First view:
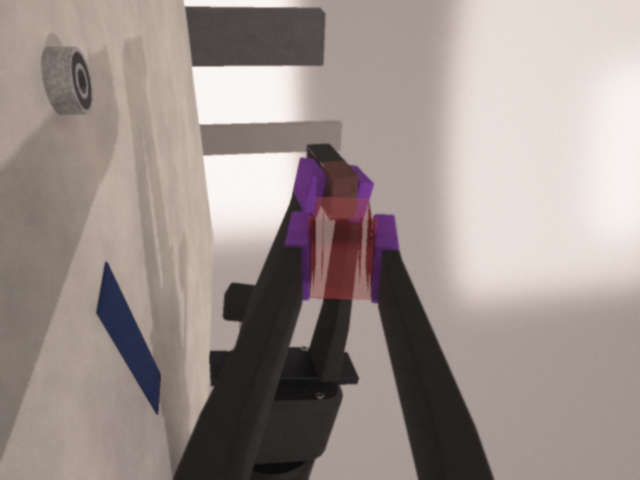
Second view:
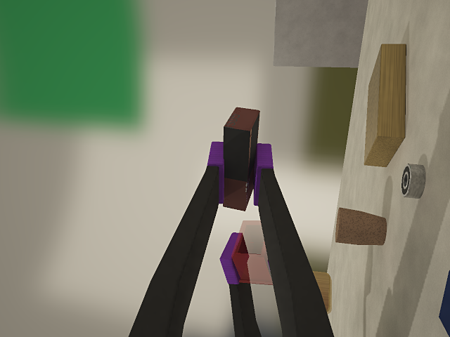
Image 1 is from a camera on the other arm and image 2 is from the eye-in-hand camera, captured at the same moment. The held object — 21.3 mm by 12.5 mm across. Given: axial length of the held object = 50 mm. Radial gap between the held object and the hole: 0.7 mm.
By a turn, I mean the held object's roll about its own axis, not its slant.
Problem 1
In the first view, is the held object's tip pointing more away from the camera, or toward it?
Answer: Toward

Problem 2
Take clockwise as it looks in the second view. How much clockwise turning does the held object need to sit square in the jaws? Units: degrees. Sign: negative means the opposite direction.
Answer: -13

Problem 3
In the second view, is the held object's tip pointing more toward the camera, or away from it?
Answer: Away

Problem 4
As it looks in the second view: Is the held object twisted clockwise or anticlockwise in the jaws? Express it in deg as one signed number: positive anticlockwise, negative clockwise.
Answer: -13
